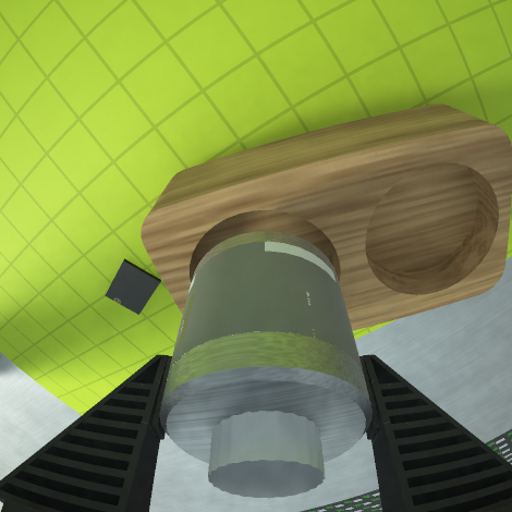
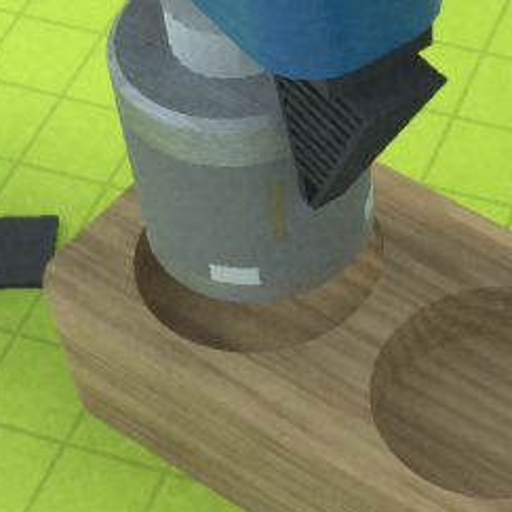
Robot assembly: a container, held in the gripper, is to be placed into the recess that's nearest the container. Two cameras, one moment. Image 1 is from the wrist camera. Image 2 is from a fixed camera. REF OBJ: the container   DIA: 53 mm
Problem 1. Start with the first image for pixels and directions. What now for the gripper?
It's lined up and straight, so guide it straight in.
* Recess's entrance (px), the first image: (264, 279)
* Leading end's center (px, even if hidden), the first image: (265, 292)
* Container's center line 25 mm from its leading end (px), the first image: (265, 343)
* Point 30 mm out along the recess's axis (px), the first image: (264, 334)
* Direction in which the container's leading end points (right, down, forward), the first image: [-0.01, -0.53, 0.85]
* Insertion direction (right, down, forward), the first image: [0.00, -0.53, 0.85]
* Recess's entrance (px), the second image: (259, 253)
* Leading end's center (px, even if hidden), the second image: (261, 219)
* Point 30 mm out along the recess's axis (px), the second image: (244, 165)
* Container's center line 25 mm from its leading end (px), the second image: (250, 144)
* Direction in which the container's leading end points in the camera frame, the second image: [0.00, 0.58, 0.82]
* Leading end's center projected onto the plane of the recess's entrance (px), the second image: (266, 249)
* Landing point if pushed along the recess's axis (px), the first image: (265, 275)
